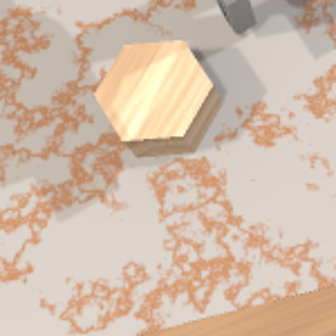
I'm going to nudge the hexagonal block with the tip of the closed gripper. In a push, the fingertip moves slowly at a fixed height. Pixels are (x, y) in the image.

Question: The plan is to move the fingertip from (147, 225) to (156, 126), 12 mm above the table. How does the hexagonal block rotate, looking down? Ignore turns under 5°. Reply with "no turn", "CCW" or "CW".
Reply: no turn
